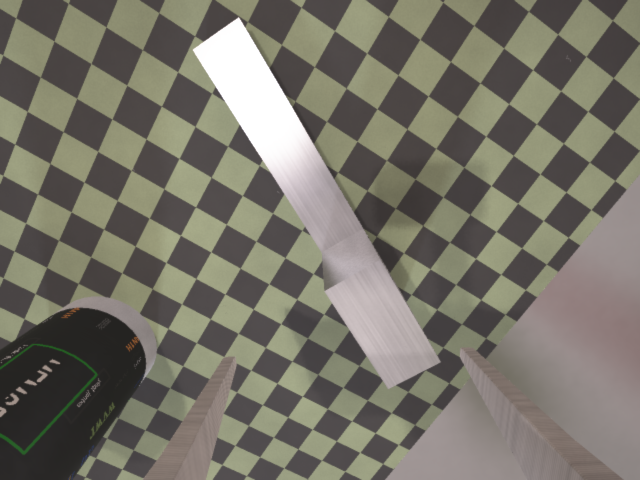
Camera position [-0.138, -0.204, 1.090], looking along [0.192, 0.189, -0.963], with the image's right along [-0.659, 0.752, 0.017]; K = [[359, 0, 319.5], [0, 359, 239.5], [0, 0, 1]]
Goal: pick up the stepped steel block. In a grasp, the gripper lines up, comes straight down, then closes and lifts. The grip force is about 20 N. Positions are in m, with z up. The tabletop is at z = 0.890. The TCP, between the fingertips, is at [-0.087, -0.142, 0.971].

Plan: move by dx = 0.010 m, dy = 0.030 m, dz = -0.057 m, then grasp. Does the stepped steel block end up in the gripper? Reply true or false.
false

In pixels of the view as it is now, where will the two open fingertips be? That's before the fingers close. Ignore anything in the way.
[289, 342] and [442, 336]

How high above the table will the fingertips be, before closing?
0.025 m
